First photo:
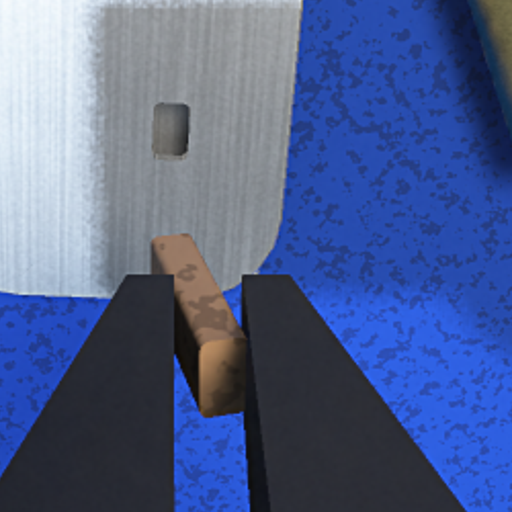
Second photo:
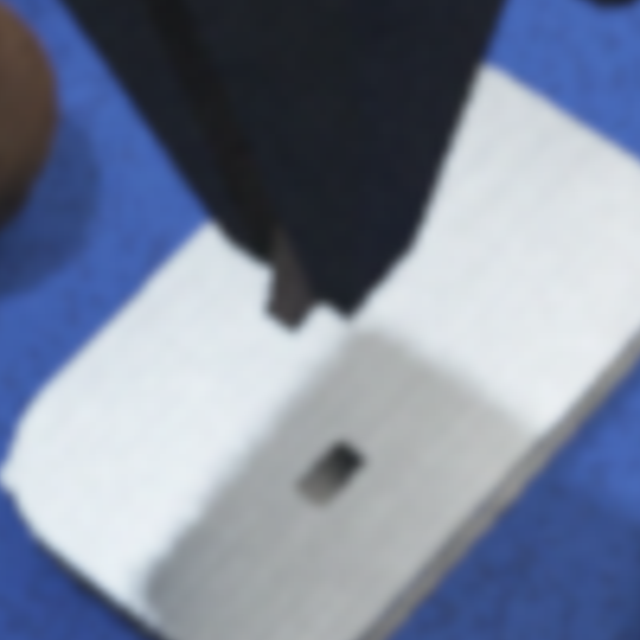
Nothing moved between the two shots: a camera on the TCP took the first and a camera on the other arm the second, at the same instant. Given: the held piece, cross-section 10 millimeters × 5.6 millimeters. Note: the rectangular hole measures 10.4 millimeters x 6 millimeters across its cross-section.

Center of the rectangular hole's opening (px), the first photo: [170, 132]
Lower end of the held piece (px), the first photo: [171, 269]
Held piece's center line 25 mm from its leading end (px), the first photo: [223, 376]
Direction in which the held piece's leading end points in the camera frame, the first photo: [-0.23, -0.38, 0.89]
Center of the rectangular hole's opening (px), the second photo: [330, 473]
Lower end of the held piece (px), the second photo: [301, 297]
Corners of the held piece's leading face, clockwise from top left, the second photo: [309, 257], [343, 283], [293, 338], [258, 311]
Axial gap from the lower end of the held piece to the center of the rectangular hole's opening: 46 mm
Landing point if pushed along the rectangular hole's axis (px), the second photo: [341, 462]
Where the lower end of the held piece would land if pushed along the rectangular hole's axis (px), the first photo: [171, 119]
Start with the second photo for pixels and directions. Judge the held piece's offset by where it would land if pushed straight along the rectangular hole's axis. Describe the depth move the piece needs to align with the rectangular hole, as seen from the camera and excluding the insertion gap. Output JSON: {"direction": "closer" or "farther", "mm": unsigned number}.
{"direction": "closer", "mm": 1}
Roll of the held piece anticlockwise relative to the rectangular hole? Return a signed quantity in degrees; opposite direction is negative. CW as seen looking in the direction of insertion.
3
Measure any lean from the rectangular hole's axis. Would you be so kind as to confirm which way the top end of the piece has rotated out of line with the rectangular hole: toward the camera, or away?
Toward
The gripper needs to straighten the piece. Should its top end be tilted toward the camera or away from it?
away
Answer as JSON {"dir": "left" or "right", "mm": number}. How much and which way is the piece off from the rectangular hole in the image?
{"dir": "right", "mm": 2}
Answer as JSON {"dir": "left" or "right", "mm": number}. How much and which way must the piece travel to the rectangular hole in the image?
{"dir": "left", "mm": 2}
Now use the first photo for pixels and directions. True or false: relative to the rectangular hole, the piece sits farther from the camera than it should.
False
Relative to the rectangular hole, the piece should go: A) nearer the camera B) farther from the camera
B
